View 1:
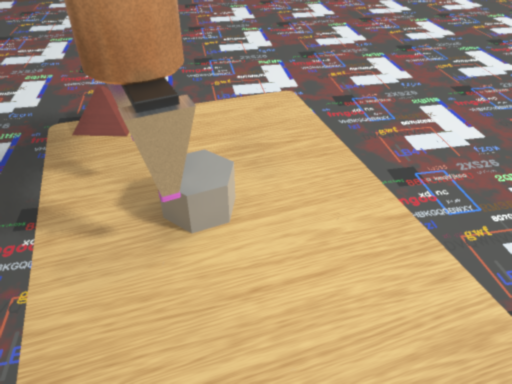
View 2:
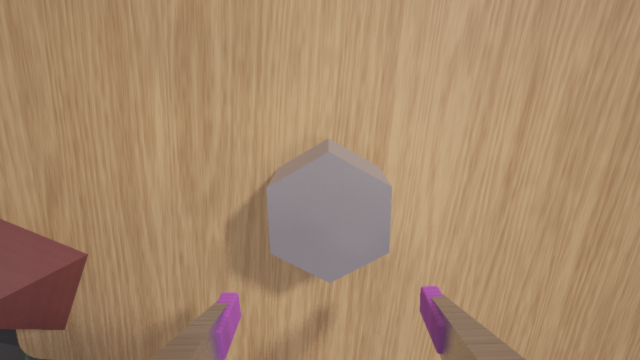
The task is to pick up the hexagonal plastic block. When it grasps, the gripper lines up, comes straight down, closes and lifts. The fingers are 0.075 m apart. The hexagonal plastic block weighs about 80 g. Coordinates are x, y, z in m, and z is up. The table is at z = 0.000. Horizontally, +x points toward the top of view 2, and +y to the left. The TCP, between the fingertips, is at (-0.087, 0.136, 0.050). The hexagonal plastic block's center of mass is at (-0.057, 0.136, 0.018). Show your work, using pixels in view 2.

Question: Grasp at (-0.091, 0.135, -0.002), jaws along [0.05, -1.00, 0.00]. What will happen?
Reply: Open fingertips: (265, 252) and (395, 248)
Their height above the table: -0.002 m
Way in: a finger hits the table at (407, 240).
Answer: A finger hits the table on the way in.
